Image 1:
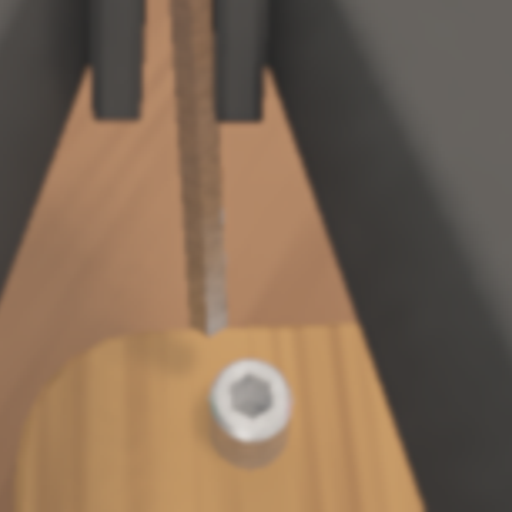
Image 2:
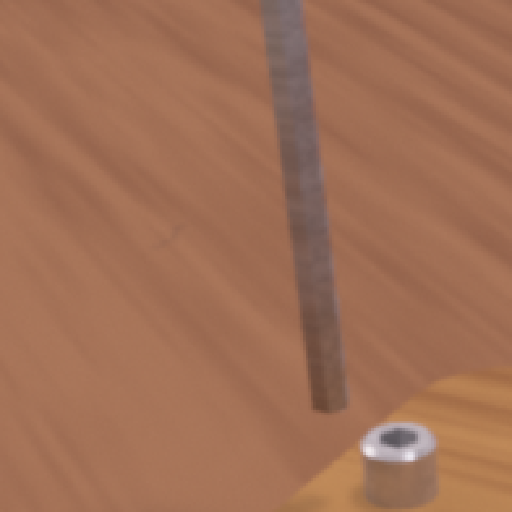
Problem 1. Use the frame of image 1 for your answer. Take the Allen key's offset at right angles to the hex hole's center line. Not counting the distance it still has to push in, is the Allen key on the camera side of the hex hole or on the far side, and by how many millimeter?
On the far side, 4 mm.
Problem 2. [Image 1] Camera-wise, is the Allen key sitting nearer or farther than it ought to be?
farther
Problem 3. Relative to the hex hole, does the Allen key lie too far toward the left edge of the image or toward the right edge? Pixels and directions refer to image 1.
It lies too far toward the left edge.
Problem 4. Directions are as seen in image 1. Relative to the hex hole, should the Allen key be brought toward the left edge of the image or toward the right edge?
It should be brought toward the right edge.
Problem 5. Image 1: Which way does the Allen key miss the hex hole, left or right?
left
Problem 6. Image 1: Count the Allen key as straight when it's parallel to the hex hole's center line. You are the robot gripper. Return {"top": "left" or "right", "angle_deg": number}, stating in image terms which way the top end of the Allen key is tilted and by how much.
{"top": "left", "angle_deg": 3}
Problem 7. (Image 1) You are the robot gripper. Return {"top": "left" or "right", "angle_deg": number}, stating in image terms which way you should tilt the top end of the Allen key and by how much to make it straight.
{"top": "right", "angle_deg": 3}
